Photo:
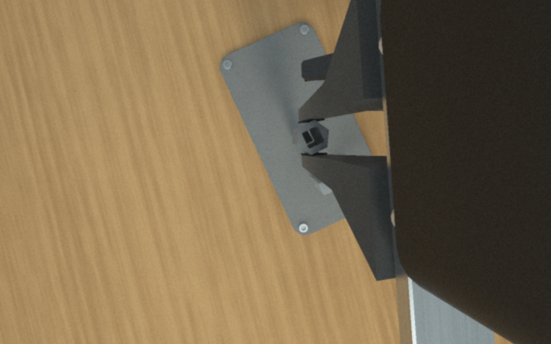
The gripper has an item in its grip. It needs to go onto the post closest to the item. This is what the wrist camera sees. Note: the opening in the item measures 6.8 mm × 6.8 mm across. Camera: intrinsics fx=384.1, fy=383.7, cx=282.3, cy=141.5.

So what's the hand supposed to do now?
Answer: It's lined up and straight, so slide it straight on.

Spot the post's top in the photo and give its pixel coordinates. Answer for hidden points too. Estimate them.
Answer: [304, 138]

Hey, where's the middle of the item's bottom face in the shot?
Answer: [305, 138]

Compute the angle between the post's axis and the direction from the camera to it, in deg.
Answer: 5.2°

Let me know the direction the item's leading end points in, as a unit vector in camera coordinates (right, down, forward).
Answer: [-0.03, 0.00, 1.00]

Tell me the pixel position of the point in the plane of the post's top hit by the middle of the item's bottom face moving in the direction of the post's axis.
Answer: [304, 138]
